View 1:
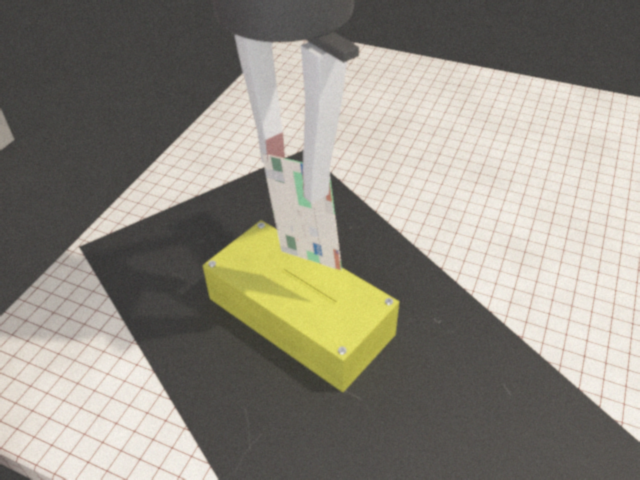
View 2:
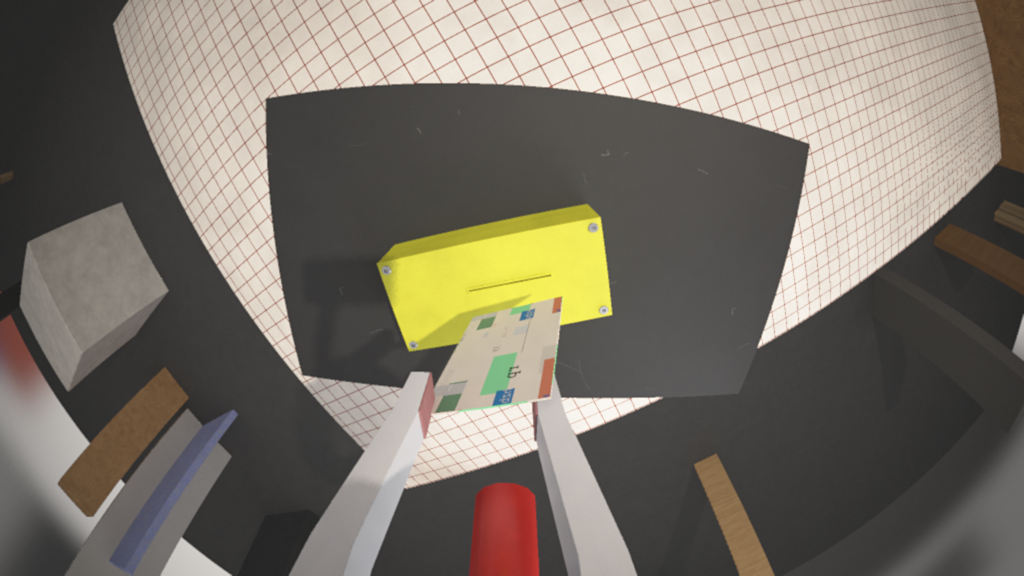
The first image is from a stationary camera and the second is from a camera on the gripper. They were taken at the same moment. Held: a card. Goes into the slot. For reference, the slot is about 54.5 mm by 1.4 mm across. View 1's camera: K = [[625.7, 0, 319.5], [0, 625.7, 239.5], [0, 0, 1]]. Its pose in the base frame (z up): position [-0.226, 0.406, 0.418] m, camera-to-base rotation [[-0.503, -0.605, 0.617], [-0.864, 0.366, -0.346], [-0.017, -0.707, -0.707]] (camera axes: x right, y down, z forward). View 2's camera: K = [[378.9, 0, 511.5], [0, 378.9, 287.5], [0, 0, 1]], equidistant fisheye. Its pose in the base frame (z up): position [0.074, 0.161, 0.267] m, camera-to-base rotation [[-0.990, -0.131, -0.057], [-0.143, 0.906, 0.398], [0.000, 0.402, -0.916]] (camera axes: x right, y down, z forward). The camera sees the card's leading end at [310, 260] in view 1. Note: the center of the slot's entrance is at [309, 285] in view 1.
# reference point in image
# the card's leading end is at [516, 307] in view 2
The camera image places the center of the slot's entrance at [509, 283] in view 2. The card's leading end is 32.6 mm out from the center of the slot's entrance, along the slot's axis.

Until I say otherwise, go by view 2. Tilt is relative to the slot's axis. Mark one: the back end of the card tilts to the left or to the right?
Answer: left
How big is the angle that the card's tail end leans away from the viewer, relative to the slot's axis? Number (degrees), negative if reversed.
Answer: 0
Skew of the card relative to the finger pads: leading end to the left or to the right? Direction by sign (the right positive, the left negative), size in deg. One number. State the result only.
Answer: 10
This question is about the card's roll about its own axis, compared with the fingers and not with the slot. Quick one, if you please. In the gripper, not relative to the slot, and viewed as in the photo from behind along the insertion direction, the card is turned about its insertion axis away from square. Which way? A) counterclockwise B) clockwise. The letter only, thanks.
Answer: A
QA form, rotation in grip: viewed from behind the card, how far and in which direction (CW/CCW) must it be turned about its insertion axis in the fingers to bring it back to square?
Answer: 19° CW
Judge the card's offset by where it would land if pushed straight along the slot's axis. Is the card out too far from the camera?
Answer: Yes
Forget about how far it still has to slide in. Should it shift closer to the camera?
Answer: Yes
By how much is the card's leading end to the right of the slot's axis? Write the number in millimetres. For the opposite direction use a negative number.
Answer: 4.1
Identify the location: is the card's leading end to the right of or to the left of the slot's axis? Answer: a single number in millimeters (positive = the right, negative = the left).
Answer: 4.1
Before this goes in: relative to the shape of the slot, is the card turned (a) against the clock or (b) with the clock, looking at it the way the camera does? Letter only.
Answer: a
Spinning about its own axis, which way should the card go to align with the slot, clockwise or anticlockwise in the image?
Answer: It should go clockwise.
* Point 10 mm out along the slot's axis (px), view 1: [309, 276]
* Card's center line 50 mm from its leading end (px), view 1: [301, 205]
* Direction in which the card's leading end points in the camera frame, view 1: [0.12, 0.79, 0.60]
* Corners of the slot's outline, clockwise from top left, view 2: [469, 290], [549, 274], [550, 276], [470, 291]
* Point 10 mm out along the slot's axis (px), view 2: [509, 289]
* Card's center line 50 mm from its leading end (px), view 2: [499, 356]
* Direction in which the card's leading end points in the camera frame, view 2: [0.17, -0.39, 0.90]
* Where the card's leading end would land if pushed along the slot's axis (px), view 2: [516, 284]
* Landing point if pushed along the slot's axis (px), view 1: [311, 288]
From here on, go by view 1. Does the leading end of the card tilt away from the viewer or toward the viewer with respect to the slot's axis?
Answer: Toward
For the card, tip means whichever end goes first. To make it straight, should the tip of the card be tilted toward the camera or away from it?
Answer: The tip should be tilted 8° away from the camera.
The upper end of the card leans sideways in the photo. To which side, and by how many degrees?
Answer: Left, 5°
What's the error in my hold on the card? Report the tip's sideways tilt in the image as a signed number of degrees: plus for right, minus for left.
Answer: 5°
